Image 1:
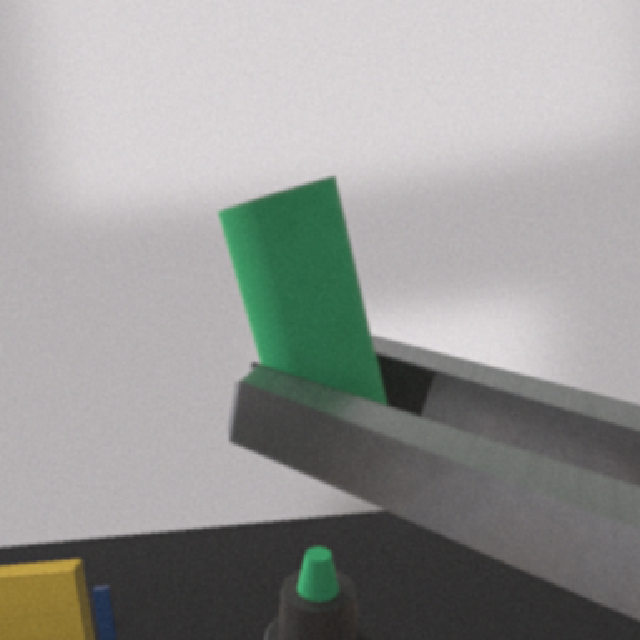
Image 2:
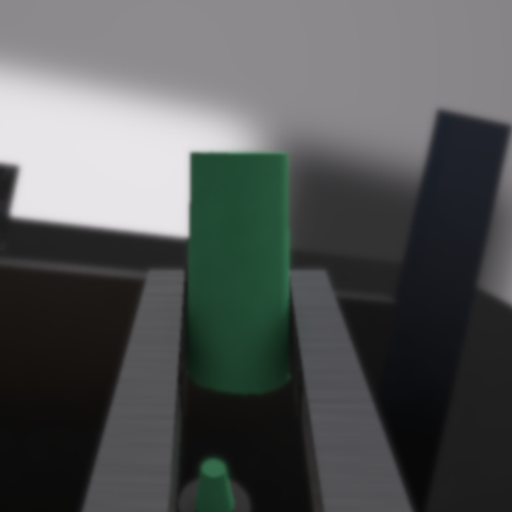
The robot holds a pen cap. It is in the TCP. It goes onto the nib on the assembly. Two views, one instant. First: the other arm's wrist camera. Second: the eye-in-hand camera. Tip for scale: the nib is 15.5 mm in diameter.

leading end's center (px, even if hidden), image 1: (337, 439)
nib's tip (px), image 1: (318, 554)
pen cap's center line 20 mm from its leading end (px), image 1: (309, 327)
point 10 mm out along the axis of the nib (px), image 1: (318, 506)
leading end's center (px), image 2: (237, 374)
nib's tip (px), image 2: (213, 468)
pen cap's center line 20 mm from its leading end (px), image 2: (238, 264)
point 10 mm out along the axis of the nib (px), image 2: (212, 421)
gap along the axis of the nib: 21.2 mm
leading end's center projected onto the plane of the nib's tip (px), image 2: (238, 476)
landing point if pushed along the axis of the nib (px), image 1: (336, 542)
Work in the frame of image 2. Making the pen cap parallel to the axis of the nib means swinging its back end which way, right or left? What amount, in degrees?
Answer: 1° left
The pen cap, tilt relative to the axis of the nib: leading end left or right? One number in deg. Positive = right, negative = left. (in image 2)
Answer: -1
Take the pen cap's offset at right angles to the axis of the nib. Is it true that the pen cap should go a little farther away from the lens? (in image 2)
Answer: Yes
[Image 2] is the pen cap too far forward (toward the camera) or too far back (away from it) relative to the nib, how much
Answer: too far forward, 1.9 mm
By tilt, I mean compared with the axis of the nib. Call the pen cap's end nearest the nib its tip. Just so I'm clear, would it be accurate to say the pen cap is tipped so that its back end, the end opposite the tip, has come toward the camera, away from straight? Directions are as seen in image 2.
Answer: No
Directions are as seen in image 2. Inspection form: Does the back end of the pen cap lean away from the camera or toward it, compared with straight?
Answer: The back end leans 15° away from the camera.
